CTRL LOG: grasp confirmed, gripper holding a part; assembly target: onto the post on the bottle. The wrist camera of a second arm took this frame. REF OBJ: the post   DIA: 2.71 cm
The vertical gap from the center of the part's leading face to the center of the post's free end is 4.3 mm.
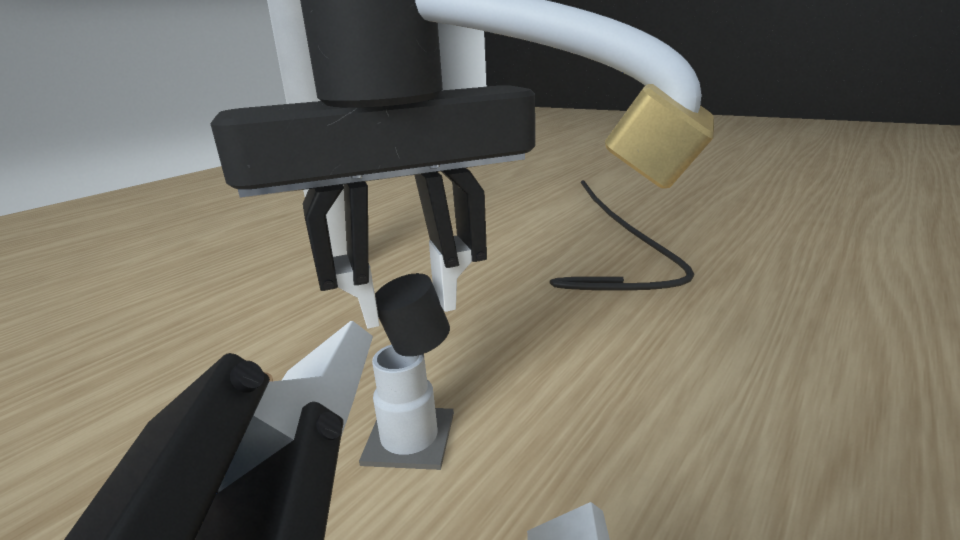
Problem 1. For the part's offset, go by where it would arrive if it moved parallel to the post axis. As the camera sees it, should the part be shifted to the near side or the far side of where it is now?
the near side
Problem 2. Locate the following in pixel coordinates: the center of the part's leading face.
x=421, y=336
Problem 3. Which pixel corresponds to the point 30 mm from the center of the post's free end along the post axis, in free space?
x=391, y=306
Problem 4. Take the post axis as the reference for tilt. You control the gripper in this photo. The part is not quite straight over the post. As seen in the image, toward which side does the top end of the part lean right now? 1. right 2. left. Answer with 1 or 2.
2
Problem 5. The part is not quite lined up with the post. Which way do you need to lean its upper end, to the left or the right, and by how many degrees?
To the right, 15°
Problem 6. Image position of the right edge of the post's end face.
x=422, y=352
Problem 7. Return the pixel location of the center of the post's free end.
x=398, y=356
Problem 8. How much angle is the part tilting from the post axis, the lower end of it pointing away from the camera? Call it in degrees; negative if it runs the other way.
2
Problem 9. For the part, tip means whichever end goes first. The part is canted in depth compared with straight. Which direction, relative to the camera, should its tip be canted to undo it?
Toward the camera
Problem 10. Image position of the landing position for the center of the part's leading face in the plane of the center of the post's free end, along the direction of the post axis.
x=422, y=343
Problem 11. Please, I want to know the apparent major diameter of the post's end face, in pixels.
50
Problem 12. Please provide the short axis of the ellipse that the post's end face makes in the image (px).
27
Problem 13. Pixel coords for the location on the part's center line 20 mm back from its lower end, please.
x=408, y=307
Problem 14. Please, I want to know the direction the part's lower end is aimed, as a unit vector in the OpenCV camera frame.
[0.29, 0.83, 0.48]
